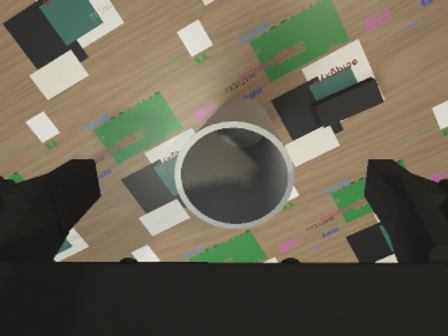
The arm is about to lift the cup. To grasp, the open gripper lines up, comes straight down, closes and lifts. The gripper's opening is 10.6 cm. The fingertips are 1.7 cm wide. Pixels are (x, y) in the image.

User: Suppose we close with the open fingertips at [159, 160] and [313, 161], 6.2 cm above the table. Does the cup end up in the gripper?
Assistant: Yes.
